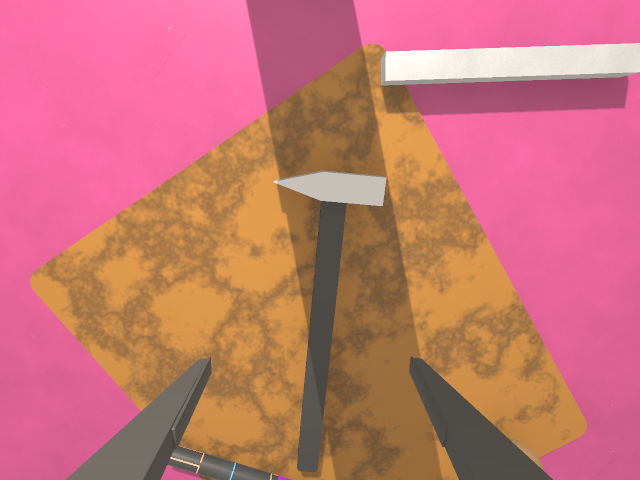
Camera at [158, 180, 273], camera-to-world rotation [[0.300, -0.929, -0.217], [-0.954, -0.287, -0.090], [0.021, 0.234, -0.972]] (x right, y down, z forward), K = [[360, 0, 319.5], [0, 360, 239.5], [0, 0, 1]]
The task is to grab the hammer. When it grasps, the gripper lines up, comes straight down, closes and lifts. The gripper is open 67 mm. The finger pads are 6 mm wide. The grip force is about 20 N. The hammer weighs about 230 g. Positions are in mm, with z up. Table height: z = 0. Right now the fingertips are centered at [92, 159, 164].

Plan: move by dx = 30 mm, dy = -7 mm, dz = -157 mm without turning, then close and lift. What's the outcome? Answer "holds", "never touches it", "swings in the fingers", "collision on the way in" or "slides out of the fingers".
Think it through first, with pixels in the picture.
Open fingertips: [287, 211] and [377, 212]
Their height above the table: 7 mm
Way in: clear.
The fingers overlap it by 8 mm from their tips.
Width at the pads: 18 mm
Once gripped, the pads press on it about 5° from head-on.
Weight: about 230 g
Center of mass: [335, 215], 3 mm horizontally from the middle of where it's gripped
The pads can hold that.
Answer: holds

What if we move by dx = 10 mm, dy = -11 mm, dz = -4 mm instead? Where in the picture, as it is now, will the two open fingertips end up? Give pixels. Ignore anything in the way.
[253, 340] and [446, 340]

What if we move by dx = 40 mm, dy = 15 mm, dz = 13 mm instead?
[180, 253] and [423, 254]

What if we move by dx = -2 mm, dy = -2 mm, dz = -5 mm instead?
[220, 362] and [409, 361]

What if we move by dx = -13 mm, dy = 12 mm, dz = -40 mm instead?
[203, 332] and [352, 332]

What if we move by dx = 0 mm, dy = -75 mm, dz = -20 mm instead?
[403, 383] and [565, 383]

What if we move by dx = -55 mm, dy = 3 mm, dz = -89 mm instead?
[225, 356] and [335, 356]

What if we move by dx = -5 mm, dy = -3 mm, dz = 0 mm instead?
[216, 380] and [412, 380]

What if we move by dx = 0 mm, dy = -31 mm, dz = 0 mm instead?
[300, 388] and [493, 387]
